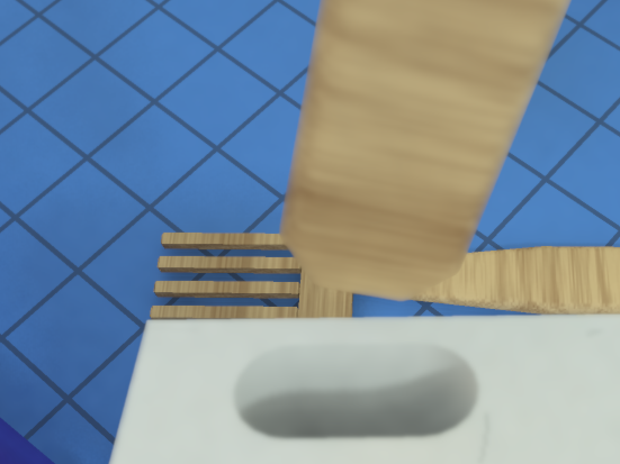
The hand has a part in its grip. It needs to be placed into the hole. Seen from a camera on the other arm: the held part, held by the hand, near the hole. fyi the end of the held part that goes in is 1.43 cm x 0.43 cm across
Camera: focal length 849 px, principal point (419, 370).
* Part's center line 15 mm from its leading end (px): (407, 128)
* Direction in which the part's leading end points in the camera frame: [-0.26, 0.62, 0.74]
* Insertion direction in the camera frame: [0.00, 0.65, 0.76]
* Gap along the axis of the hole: 6 mm
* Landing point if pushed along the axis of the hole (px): (365, 333)
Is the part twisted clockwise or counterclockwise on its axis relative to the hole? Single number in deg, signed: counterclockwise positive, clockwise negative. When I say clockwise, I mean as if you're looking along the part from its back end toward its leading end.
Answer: 0
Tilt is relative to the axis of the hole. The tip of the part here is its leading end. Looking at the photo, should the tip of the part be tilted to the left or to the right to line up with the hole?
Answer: To the right.
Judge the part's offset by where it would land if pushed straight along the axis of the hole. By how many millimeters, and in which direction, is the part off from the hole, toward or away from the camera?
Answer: 6 mm away from the camera
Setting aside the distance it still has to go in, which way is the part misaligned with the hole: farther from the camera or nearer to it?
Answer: Farther
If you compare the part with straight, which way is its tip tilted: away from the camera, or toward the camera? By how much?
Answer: Away from the camera, 2 degrees
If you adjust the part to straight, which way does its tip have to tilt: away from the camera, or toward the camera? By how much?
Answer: Toward the camera, 2 degrees
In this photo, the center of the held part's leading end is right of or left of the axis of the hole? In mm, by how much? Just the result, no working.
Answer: 1 mm right
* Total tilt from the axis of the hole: 15 deg
